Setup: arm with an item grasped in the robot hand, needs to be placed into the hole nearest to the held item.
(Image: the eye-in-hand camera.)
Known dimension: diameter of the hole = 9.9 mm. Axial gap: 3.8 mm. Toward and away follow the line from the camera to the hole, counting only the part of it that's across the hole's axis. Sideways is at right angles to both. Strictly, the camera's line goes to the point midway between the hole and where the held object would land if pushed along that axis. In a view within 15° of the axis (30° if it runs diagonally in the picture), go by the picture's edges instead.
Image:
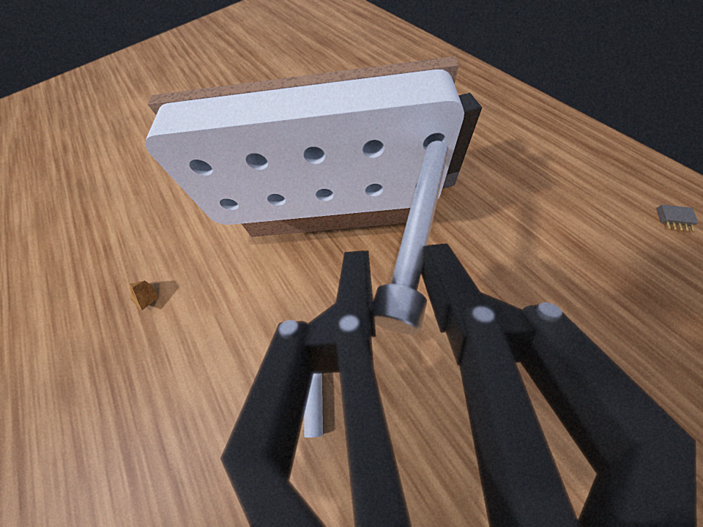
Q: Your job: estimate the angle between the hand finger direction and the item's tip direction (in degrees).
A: 33°

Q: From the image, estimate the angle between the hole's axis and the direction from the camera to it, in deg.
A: 43°

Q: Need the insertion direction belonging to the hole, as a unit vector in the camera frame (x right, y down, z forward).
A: [-0.04, -0.89, 0.45]

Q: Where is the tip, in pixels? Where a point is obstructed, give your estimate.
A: [437, 148]

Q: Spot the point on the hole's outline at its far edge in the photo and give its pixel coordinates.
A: [436, 150]

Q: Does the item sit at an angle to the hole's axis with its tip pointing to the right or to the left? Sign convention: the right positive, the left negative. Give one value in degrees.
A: 19

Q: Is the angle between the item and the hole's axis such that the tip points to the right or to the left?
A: Right

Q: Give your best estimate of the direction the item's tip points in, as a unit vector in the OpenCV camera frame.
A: [0.30, -0.86, 0.40]

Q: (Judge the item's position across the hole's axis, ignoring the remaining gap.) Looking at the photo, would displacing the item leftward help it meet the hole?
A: Yes

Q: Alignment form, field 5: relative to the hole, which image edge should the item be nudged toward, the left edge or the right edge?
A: Left edge

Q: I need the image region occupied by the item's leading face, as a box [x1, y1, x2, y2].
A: [429, 141, 446, 155]

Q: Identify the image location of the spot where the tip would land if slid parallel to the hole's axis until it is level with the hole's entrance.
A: [436, 142]

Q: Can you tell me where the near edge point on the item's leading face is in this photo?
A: [436, 141]

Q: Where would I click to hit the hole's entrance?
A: [434, 142]

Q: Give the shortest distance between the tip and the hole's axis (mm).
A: 0.9 mm
